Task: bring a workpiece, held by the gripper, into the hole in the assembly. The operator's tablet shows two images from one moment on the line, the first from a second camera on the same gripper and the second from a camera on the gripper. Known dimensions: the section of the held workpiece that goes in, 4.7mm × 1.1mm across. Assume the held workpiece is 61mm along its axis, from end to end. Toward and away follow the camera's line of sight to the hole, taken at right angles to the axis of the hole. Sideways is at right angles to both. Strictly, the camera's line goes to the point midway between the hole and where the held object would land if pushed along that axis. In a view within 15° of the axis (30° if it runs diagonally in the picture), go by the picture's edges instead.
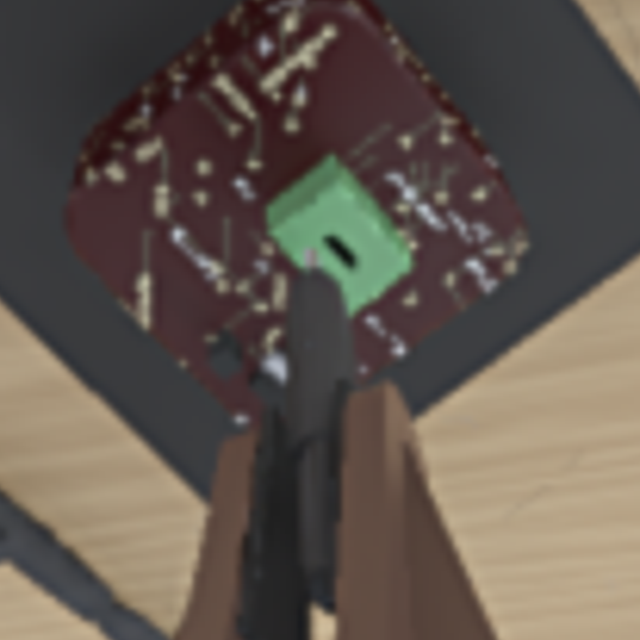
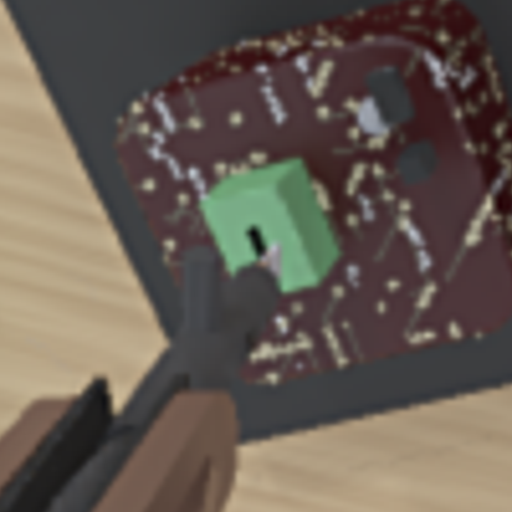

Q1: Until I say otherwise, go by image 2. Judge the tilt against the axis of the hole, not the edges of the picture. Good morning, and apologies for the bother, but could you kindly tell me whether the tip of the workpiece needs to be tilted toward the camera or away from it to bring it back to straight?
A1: Toward
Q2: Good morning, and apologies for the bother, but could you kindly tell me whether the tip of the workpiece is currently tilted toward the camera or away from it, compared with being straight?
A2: Away
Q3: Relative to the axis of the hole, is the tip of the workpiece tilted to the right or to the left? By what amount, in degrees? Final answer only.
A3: left, 2°
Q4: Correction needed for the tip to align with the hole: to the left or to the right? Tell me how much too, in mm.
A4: left, 2.7 mm
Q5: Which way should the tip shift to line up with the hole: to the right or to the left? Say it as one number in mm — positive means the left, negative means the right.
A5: 2.7
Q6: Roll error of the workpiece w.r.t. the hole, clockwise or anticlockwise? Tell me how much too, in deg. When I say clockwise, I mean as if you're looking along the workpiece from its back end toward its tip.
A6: Hard to tell from this view: somewhere between 38° clockwise and 2° clockwise. A closer look or another angle would help.
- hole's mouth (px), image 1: [342, 251]
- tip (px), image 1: [316, 264]
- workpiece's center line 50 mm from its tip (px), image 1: [326, 511]
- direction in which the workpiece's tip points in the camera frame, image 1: [-0.05, -0.48, 0.88]
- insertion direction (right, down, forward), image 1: [-0.09, -0.45, 0.89]
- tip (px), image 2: [277, 258]
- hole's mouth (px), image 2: [258, 244]
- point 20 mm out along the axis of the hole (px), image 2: [189, 323]
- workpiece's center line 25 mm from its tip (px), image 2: [201, 361]
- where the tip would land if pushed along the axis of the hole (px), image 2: [284, 250]
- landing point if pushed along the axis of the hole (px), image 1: [314, 257]
